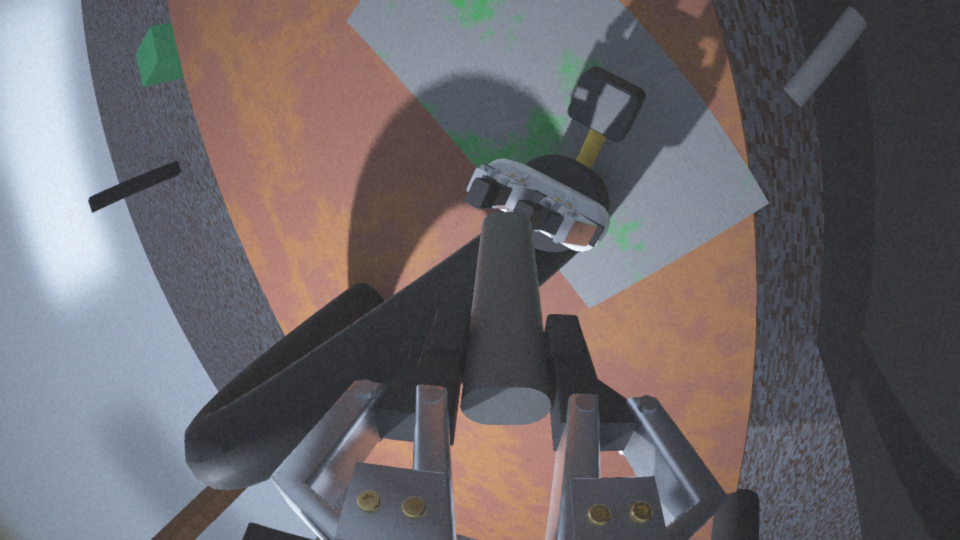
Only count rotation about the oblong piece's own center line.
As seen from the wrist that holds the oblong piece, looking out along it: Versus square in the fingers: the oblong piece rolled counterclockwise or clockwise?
counterclockwise
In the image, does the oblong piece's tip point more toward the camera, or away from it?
away
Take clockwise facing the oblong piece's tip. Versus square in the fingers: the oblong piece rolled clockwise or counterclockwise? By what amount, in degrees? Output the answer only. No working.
5 degrees clockwise
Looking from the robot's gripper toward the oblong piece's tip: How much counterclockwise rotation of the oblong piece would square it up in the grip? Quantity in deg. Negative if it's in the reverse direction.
-5
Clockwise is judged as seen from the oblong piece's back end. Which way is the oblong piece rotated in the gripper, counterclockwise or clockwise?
counterclockwise
